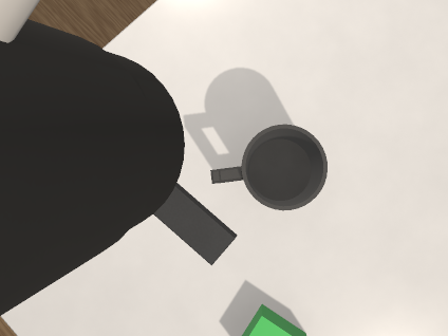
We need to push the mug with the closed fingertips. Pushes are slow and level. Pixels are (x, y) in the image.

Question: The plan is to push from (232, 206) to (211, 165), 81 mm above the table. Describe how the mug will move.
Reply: It slides, and turns clockwise by about 20° (seen from above).
